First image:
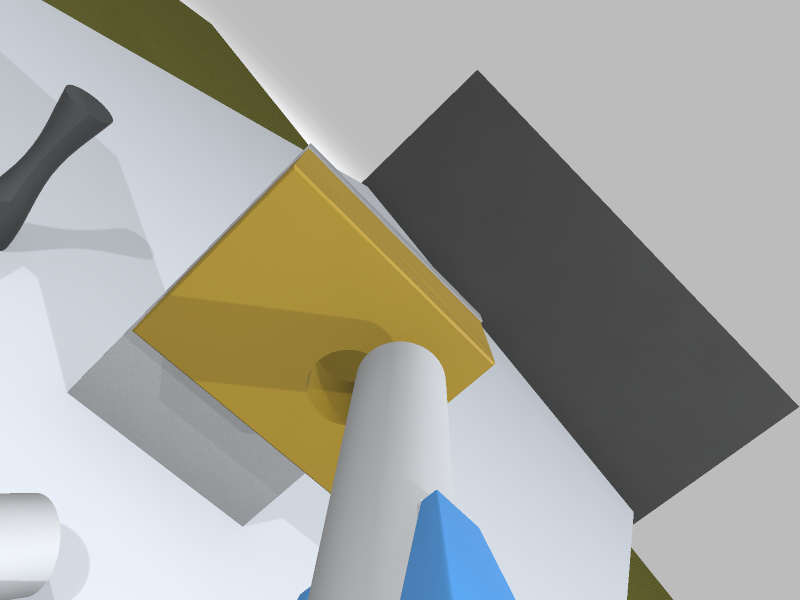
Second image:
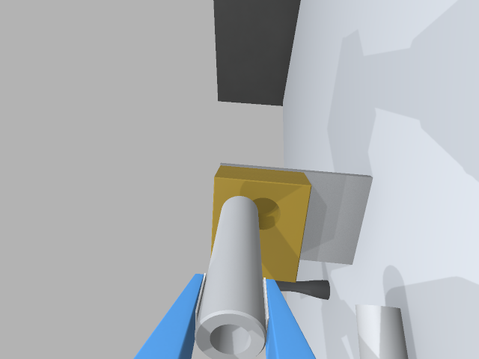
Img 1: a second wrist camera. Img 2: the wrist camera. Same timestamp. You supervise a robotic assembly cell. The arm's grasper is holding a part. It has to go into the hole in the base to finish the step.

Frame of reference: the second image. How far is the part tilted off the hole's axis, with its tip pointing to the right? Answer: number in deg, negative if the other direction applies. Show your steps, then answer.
Tip at (239, 212)
50 mm back along its center line: (236, 259)
If it were straight, that would be at (233, 255)
The difference has a component of 3.2 px to the right
At about 2.02 px/mm, that's 3.2 / 2.02 = 1.6 mm
Its rear end leans asin(1.6 / 50) = 2° that way, so its tip points to the left
Answer: -2
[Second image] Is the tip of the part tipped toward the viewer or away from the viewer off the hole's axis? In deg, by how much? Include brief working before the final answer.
If it were straight, the part would be seen about 25° from end-on
It's seen about 27° from end-on
Its rear end leans 27 - 25 = 2° away from the viewer, so its tip points toward the viewer
Answer: 2 degrees toward
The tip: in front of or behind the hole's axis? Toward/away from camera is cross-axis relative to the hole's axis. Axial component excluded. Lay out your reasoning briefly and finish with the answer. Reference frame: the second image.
The second image: tip at (239, 212), hole at (262, 214)
The first image: tip at (400, 382), hole at (349, 388)
Let g be the gap along the axis, d the offset away from the second image's camera, and s the offset to the right in the second image
s ≈ -16.1 mm
In the second image it looks -1.4 mm out along the axis: 0.42 g + 0.9 d + 0.09 s = -1.4
In the first image it looks -3.0 mm out along the axis: 0.48 g - 0.53 d + 0.7 s = -3.0
Solving: g = 11.4 mm, d = -5.3 mm
Answer: in front
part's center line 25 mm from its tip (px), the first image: (397, 431)
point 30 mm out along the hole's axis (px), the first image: (342, 445)
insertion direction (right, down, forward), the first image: [-0.02, -0.35, 0.94]
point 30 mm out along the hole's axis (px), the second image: (263, 235)
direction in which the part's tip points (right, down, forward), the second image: [0.03, -0.34, 0.94]
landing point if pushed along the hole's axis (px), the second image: (240, 206)
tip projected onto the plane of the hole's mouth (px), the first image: (399, 364)
